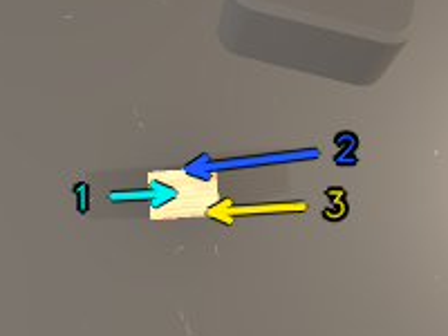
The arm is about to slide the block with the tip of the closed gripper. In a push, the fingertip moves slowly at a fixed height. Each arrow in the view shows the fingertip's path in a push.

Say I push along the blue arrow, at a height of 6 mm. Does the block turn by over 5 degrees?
Yes.
